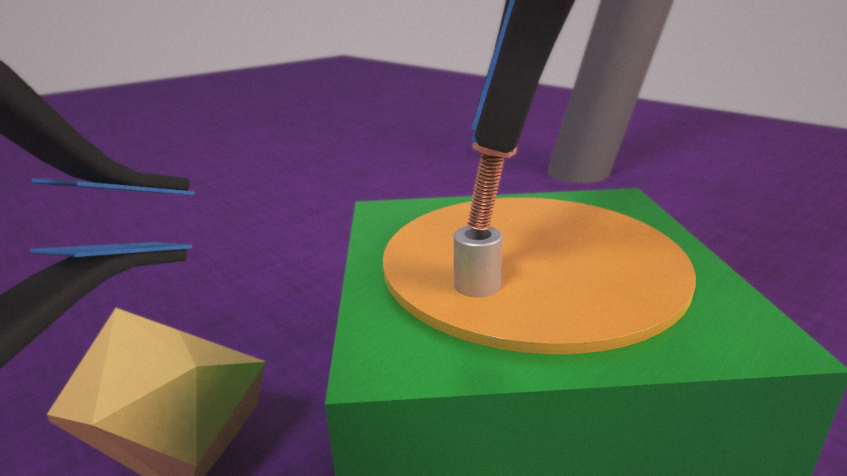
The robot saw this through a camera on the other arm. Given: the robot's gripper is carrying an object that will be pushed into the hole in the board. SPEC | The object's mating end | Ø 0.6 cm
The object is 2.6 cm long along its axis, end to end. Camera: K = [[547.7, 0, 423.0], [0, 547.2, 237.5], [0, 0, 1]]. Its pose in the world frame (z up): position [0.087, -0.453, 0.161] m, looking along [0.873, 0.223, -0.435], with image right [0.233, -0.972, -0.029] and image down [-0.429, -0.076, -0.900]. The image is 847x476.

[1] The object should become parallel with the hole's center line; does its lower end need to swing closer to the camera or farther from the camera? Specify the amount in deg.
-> 2 degrees farther

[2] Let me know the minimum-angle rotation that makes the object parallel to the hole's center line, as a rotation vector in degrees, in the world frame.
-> [-10, -3, 0]

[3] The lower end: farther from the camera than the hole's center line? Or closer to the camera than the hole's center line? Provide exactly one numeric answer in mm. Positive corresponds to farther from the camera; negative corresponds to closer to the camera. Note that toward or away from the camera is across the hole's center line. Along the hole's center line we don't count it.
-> +2.2

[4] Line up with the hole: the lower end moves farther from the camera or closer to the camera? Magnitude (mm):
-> 2.2 mm closer

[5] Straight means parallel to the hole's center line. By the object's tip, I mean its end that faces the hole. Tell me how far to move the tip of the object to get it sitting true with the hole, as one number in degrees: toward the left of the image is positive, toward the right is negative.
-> -10°

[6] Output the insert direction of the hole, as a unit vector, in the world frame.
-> [0.00, 0.00, -1.00]

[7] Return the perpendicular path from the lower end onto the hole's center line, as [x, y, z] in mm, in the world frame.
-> [-2.2, -0.4, 0.0]

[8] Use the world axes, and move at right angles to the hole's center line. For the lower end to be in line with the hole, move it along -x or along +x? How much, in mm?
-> 2.2 mm -x

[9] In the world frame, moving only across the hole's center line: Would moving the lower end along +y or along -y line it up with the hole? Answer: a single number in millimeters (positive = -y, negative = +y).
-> +0.4

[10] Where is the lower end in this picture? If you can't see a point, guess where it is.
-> (477, 225)

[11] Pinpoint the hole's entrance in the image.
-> (477, 234)

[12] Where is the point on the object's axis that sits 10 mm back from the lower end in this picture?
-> (485, 189)

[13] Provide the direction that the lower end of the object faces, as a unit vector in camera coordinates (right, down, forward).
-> [-0.15, 0.89, 0.42]

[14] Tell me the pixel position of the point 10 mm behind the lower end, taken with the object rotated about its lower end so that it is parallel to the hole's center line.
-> (478, 189)

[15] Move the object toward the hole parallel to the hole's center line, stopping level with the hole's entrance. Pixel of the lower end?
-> (477, 230)

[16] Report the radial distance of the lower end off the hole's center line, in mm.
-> 2.2
